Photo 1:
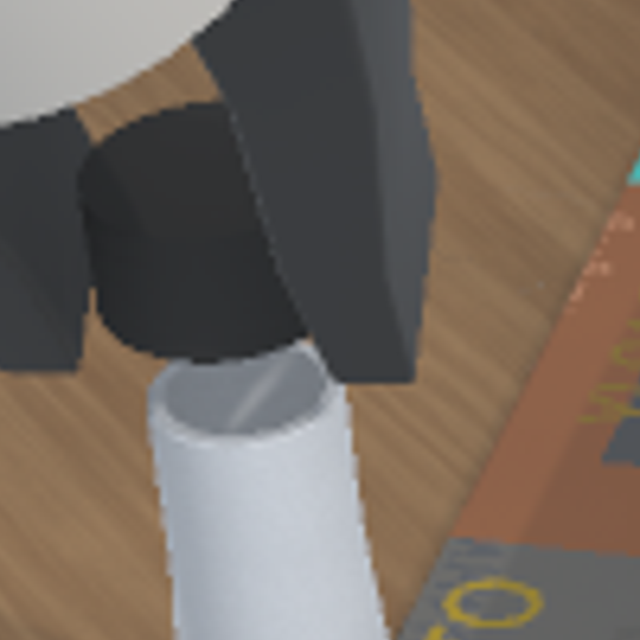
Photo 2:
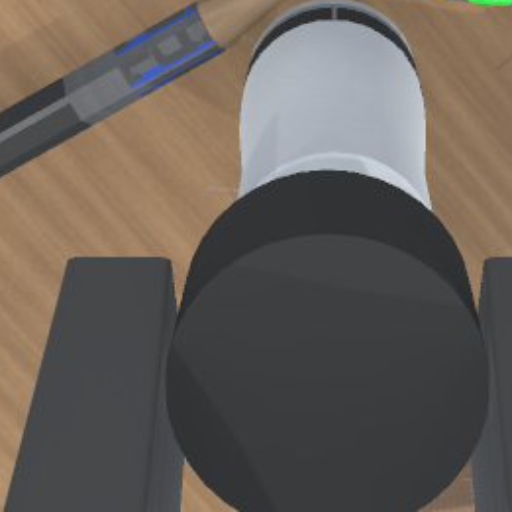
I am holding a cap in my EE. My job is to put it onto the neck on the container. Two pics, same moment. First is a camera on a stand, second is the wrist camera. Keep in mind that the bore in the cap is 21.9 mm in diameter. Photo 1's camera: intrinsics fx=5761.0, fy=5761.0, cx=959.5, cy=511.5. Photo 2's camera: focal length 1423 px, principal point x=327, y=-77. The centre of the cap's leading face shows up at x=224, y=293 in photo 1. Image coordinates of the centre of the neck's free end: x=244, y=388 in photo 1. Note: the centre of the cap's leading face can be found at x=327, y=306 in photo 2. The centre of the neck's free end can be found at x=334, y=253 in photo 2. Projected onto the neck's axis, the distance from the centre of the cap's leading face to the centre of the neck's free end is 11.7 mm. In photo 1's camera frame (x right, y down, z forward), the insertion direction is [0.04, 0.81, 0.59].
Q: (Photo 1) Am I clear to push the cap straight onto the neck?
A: Yes. It's lined up and straight, so slide it straight on.
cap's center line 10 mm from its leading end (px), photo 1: x=212, y=209
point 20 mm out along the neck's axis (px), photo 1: x=221, y=223
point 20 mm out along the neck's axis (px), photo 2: x=335, y=349
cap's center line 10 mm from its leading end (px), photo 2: x=327, y=359
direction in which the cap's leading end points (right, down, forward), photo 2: [0.00, -0.17, 0.99]
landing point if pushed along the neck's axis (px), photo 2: x=327, y=253
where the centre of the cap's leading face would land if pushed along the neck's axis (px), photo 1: x=238, y=388

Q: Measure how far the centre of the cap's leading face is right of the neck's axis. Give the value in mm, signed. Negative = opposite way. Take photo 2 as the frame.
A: -0.6

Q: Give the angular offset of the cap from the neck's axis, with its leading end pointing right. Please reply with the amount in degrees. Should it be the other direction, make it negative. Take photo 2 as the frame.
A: 0
